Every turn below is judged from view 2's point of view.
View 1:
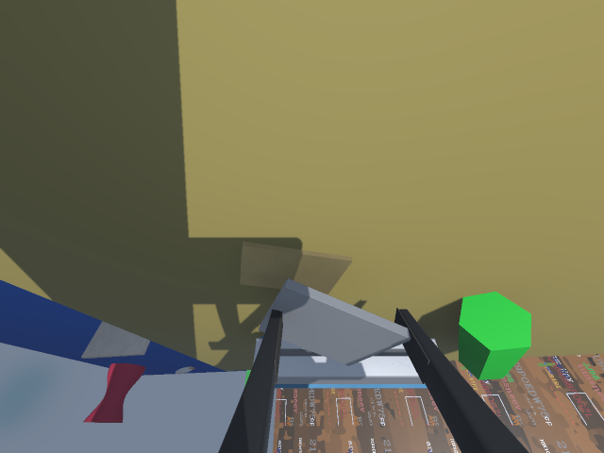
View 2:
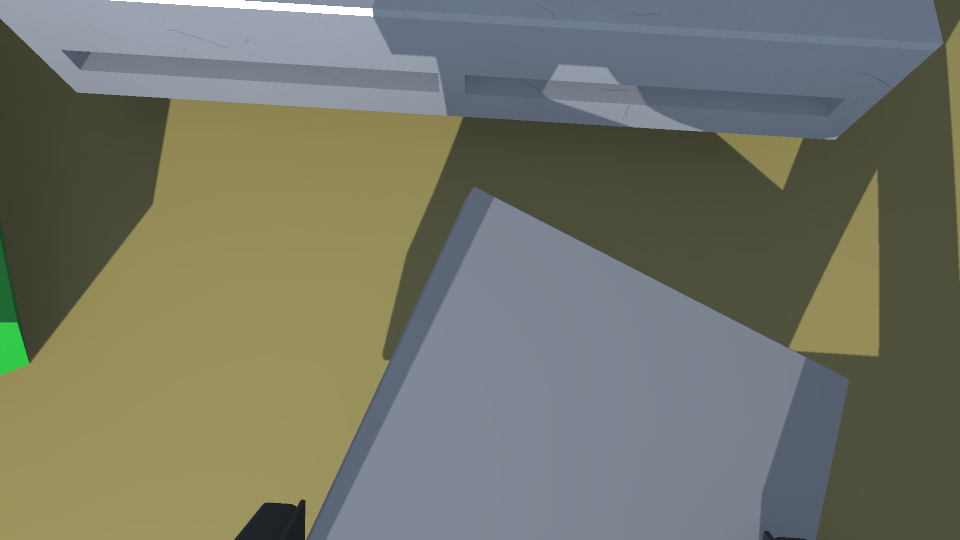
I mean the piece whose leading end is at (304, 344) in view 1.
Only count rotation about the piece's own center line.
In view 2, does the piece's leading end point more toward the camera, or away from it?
Away
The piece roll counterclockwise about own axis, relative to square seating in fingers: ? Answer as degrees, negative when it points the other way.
-15
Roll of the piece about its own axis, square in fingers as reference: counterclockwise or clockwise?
Clockwise
